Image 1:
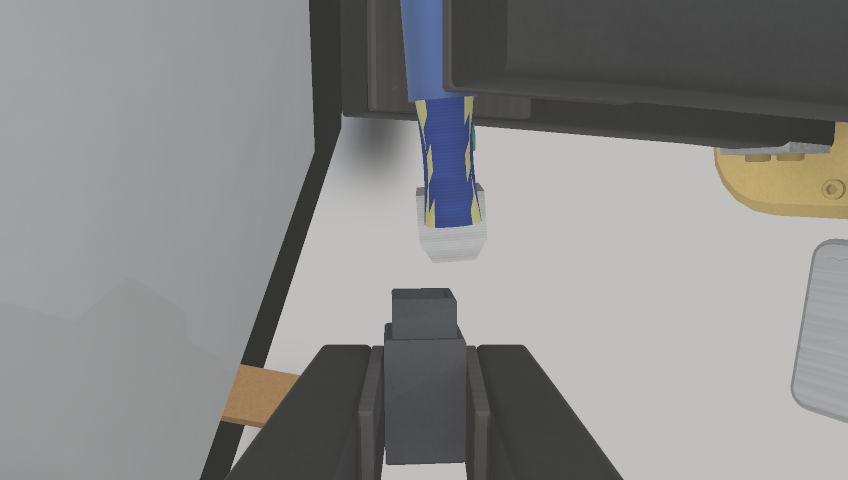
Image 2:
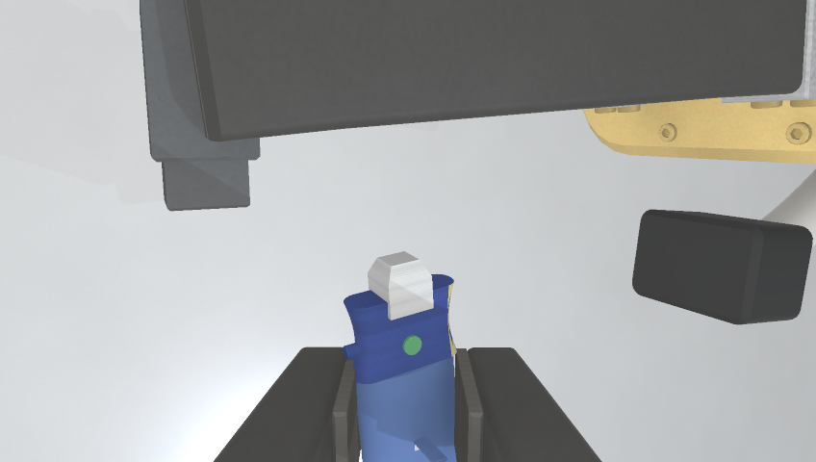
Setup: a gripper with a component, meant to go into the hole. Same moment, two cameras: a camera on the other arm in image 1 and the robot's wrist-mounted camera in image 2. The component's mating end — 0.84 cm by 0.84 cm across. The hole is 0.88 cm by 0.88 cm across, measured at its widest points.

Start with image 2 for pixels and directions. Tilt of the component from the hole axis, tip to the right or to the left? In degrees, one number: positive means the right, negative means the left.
-5

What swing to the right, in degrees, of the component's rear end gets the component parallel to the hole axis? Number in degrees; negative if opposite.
-5

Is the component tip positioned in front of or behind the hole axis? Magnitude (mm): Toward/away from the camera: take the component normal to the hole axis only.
Behind, 5.5 mm

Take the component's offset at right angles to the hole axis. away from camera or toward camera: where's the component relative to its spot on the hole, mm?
away from camera, 5.5 mm

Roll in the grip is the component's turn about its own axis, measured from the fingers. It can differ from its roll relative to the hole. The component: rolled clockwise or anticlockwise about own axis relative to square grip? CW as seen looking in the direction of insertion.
Clockwise

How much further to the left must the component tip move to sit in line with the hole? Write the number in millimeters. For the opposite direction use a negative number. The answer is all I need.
+30.6

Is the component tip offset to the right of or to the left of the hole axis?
Right

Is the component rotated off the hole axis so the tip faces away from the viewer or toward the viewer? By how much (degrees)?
Toward, 6°

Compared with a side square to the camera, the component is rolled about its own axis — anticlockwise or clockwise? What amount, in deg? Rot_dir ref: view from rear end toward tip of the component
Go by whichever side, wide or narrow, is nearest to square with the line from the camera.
Clockwise, 26°
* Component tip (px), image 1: [453, 256]
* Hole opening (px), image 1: [422, 293]
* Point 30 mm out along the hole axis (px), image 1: [421, 129]
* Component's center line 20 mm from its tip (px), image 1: [442, 102]
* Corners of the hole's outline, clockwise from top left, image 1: [398, 289], [444, 288], [448, 297], [399, 298]
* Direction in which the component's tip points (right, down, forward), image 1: [0.08, 0.97, 0.21]
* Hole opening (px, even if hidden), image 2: [206, 204]
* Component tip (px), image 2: [398, 258]
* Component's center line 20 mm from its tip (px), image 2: [405, 360]
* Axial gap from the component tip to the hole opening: 10.8 mm
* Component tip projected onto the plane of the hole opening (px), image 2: [398, 196]
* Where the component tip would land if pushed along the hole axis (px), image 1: [453, 336]
